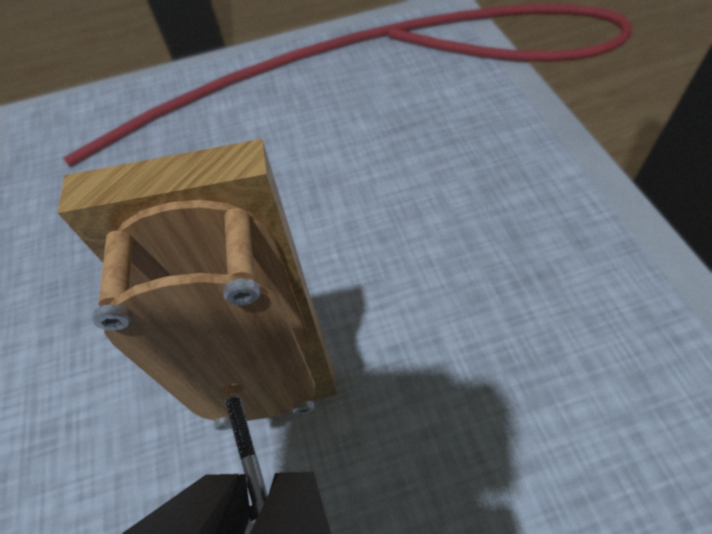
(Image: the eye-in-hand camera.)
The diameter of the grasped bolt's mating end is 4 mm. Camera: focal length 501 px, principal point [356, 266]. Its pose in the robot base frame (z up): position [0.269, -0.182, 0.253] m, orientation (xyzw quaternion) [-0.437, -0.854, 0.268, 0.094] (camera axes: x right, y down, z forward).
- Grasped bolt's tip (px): [232, 399]
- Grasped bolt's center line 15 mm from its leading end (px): [248, 457]
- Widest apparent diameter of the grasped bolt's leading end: 17 px
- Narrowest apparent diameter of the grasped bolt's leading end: 5 px
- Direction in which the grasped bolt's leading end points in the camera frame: [-0.37, -0.80, 0.48]
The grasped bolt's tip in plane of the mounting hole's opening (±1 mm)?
No
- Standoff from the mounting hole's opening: 5 mm
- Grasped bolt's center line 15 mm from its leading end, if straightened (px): [235, 460]
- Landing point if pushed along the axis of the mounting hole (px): [231, 379]
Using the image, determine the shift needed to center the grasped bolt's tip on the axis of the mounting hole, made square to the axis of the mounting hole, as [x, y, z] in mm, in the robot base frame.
[1.1, -1.0, -6.3]
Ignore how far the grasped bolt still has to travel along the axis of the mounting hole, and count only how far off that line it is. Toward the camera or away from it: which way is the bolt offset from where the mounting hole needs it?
Toward
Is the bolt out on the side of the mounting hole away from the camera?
No
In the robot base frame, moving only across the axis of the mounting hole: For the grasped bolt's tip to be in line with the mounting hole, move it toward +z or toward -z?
-z
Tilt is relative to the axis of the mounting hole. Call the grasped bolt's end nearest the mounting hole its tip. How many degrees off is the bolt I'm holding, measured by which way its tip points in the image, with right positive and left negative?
-11°
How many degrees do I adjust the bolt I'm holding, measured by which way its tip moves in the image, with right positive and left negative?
11°
